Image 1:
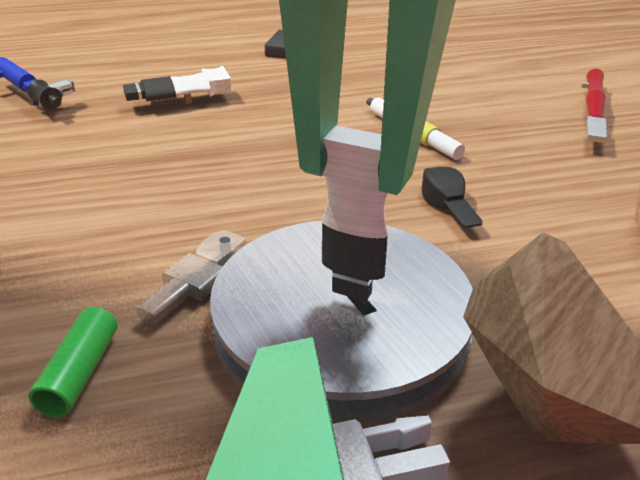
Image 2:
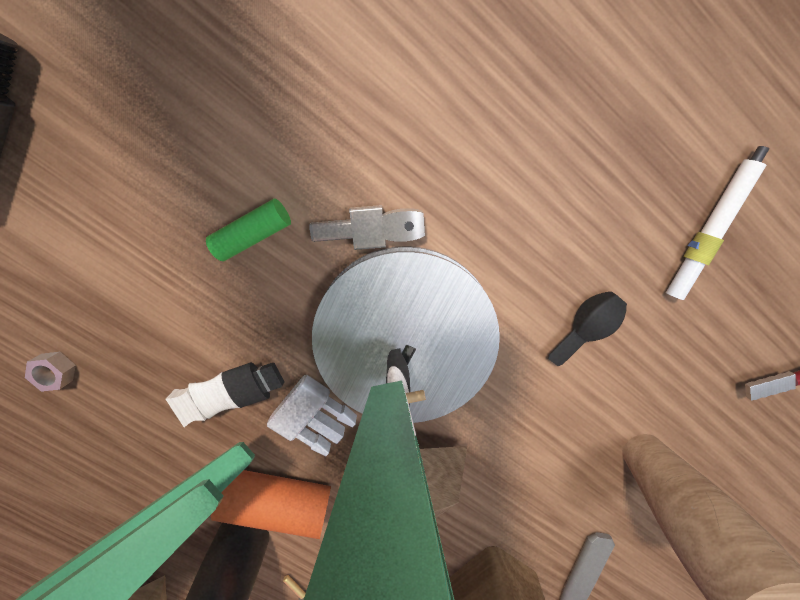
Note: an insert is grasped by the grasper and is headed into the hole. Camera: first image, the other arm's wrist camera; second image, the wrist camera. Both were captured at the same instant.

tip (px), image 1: (351, 293)
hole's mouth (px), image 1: (360, 301)
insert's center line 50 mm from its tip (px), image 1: (357, 146)
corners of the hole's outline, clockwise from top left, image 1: (344, 292), (357, 288), (376, 310), (364, 315)
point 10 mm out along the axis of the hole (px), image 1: (361, 276)
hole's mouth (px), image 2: (405, 357)
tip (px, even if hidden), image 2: (398, 360)
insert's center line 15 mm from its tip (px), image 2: (398, 377)
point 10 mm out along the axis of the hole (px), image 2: (405, 368)
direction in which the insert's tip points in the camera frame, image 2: [0.00, -0.32, 0.95]
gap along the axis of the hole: 4.8 mm
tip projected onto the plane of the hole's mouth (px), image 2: (398, 355)
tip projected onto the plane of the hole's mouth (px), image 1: (351, 305)
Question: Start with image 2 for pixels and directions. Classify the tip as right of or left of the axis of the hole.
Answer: left
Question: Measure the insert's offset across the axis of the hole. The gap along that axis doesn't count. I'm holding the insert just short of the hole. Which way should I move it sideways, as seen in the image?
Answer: Right.
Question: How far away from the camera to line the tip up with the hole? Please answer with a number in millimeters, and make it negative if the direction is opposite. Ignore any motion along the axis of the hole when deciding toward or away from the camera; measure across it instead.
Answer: 1.4
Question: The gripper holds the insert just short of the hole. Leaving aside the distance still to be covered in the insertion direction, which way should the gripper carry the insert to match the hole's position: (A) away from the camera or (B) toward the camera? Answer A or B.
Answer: A
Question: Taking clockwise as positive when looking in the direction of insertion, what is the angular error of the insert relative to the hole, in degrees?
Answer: -38°
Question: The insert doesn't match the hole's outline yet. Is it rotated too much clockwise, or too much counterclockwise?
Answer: It's rotated too much counterclockwise.
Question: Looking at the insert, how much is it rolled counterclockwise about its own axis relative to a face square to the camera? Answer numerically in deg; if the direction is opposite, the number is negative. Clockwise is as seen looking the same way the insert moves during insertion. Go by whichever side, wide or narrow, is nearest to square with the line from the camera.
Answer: 13
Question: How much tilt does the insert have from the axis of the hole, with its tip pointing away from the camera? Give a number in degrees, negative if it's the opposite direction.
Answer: 1
